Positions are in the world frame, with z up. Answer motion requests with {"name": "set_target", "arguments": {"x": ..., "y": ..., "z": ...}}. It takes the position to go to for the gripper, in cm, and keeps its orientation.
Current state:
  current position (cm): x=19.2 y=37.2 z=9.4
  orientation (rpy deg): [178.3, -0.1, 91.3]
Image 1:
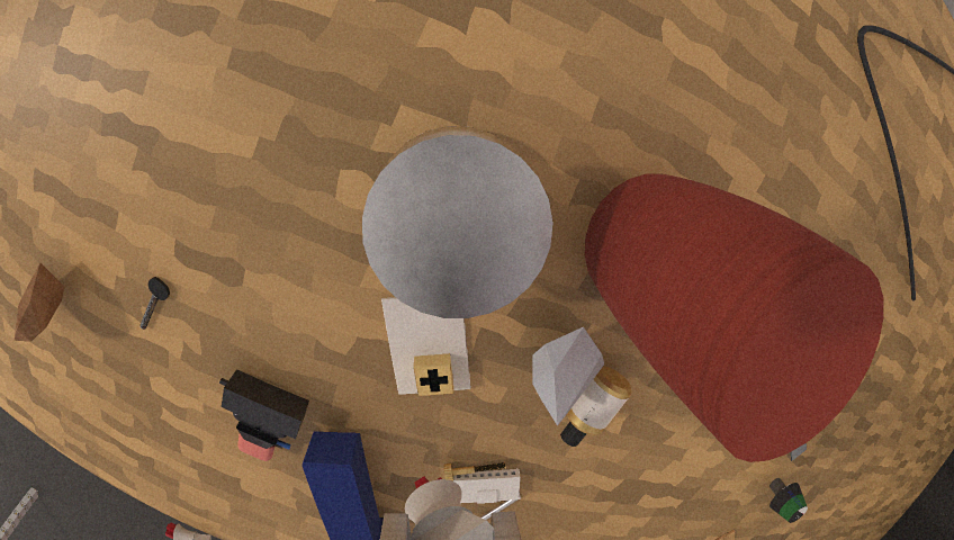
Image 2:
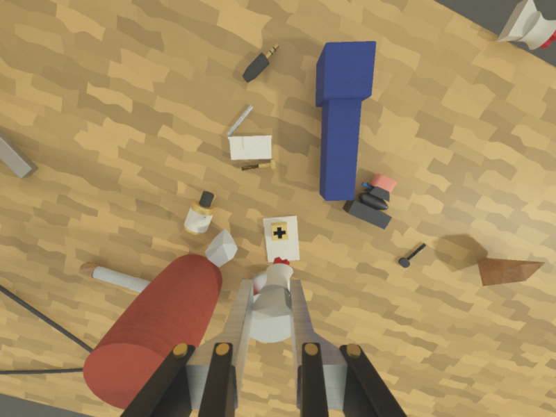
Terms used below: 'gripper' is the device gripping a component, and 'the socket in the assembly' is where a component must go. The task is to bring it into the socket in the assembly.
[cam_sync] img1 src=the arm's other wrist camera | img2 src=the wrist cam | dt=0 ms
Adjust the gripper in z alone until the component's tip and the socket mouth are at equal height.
{"name": "set_target", "arguments": {"x": 19.2, "y": 37.2, "z": 3.5}}
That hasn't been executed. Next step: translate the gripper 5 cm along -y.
{"name": "set_target", "arguments": {"x": 19.2, "y": 32.2, "z": 9.4}}
